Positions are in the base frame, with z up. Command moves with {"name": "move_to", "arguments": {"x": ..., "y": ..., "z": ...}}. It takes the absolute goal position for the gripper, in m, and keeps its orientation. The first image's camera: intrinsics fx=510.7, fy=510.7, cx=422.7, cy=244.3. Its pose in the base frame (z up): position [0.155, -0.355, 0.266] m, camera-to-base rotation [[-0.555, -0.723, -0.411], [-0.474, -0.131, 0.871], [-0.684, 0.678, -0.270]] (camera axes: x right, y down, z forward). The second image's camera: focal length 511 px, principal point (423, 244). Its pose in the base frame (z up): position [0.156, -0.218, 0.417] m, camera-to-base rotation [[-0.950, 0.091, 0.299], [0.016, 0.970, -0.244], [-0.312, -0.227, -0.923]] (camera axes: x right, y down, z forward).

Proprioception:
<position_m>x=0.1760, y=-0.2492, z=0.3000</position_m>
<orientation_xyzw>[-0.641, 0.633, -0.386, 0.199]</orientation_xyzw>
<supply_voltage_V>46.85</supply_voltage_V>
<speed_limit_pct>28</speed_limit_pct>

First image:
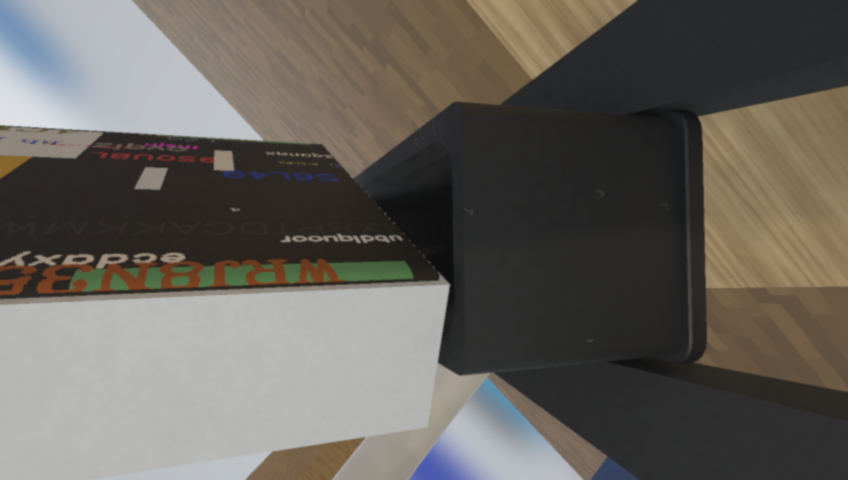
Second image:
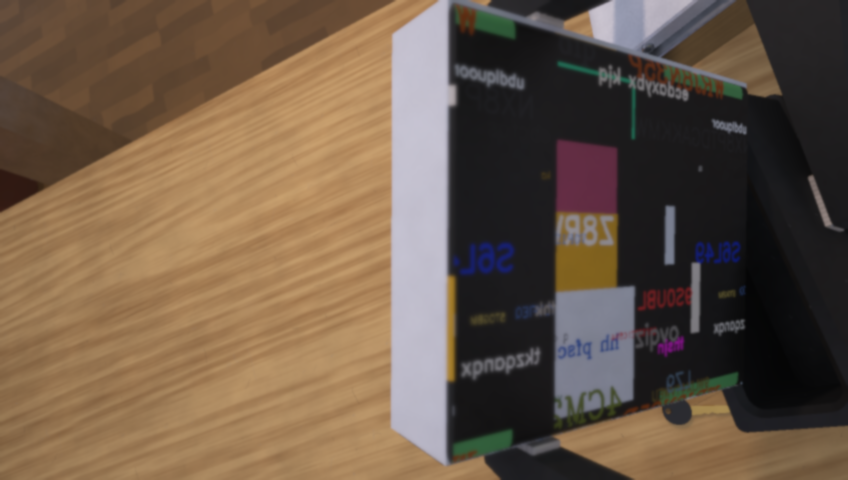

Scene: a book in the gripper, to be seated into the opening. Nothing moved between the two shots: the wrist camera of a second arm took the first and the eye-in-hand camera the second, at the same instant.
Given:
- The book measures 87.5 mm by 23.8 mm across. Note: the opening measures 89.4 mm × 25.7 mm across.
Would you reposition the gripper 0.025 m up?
{"name": "move_to", "arguments": {"x": 0.1760, "y": -0.2492, "z": 0.3250}}
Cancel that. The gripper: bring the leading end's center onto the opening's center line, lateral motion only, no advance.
{"name": "move_to", "arguments": {"x": 0.1736, "y": -0.2411, "z": 0.3001}}
